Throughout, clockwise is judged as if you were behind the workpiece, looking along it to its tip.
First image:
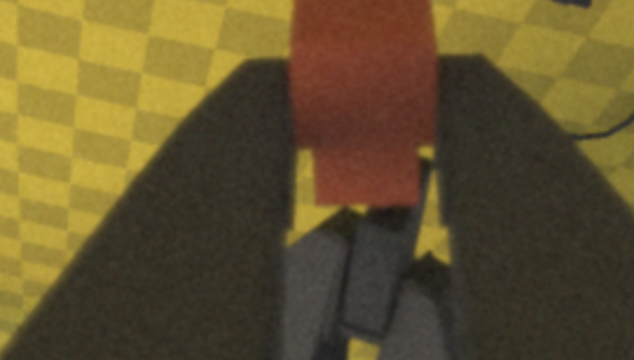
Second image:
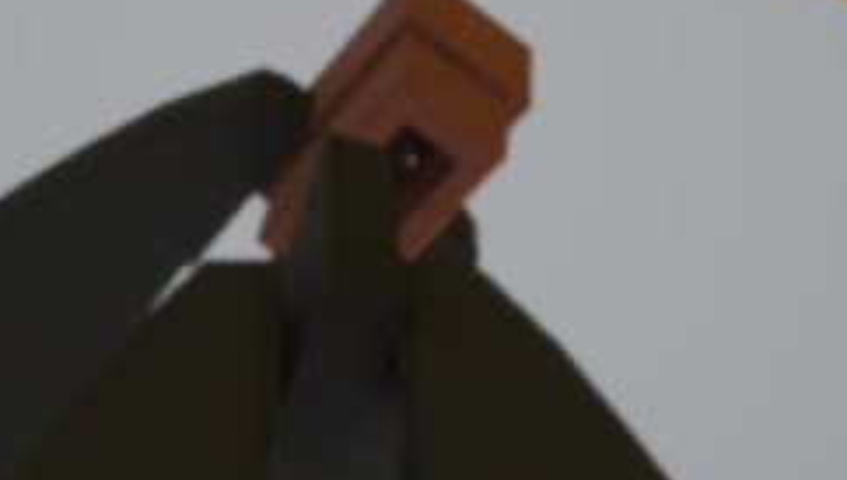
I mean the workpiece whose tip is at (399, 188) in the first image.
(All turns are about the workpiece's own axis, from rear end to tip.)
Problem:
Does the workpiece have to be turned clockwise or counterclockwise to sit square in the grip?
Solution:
Counterclockwise
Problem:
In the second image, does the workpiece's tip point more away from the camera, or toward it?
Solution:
Away
